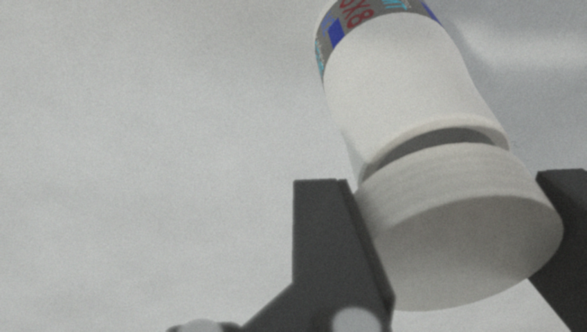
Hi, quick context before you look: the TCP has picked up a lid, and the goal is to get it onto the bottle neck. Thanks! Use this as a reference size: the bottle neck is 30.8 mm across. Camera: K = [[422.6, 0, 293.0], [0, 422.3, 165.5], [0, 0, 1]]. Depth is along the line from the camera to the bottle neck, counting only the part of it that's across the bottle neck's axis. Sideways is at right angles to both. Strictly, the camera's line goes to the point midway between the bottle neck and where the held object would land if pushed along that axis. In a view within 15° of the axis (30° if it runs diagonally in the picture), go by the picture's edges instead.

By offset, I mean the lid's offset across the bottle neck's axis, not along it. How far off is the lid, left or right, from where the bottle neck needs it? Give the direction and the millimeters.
2.8 mm left

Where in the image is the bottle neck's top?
(434,176)

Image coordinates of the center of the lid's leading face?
(432,211)

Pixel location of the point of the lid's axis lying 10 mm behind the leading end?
(451,256)

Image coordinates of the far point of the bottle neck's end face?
(449,214)

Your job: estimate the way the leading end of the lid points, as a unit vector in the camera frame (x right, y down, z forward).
[-0.09, -0.70, 0.70]

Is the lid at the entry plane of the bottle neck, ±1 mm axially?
No

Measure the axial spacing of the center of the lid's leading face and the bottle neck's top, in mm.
8.1 mm

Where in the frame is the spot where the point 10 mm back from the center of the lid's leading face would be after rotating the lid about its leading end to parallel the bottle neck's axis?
(451,256)

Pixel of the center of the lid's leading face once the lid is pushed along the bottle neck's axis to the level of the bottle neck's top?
(419,179)
